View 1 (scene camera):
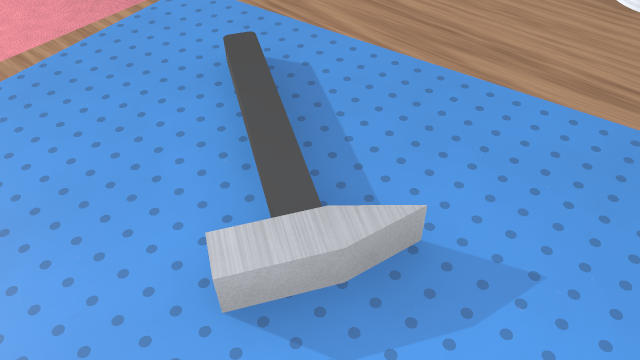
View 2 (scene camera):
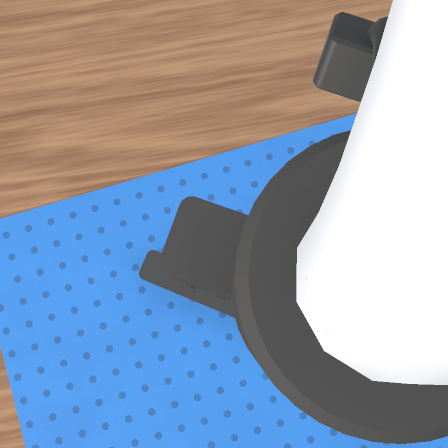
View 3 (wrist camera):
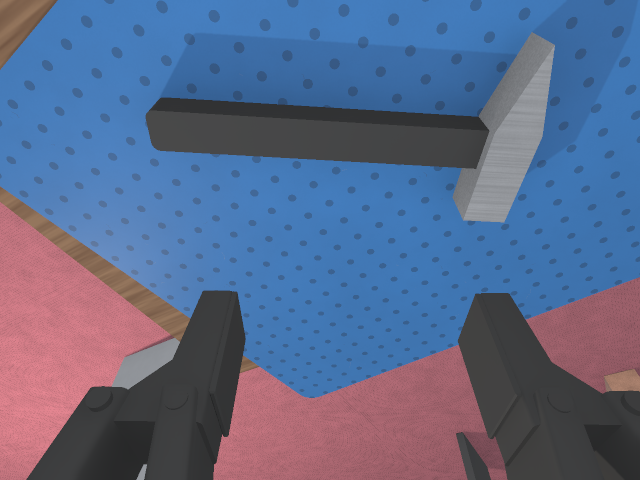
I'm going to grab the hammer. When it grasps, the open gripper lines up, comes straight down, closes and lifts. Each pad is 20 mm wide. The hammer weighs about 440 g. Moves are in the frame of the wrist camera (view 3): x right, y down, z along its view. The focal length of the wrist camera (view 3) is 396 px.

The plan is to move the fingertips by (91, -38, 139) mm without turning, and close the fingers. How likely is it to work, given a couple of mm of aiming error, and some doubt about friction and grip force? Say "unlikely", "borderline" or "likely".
likely
